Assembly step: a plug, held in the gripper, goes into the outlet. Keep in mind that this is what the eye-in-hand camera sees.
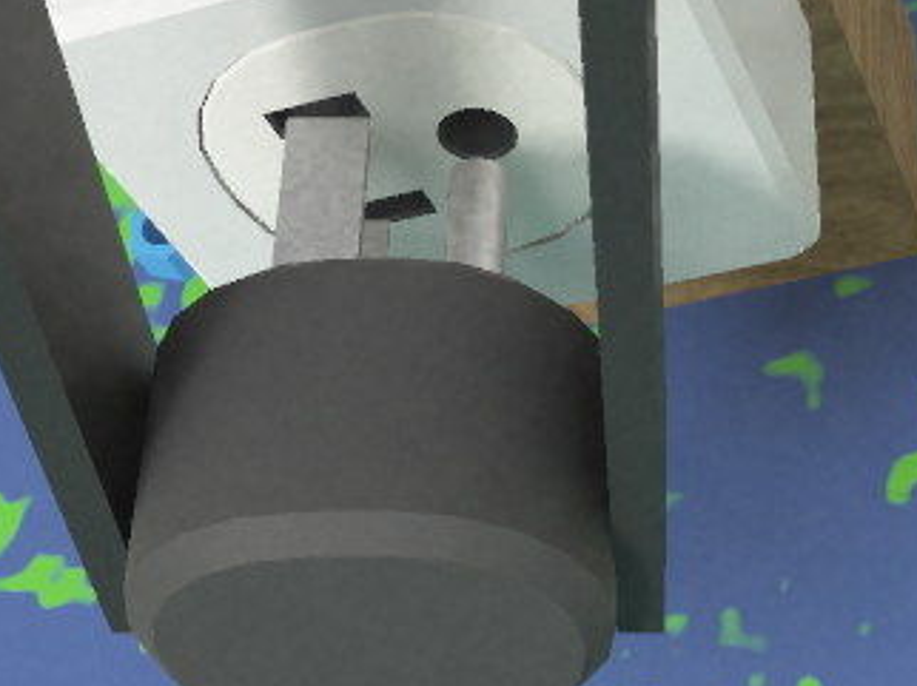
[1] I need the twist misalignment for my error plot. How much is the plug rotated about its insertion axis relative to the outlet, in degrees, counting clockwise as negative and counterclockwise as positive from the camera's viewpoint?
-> -19°
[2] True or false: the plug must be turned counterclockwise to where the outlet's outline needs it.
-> True
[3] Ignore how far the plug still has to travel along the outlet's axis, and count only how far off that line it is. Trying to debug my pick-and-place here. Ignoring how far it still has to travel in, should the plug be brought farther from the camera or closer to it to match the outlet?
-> Farther
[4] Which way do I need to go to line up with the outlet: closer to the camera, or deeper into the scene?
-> Deeper into the scene.
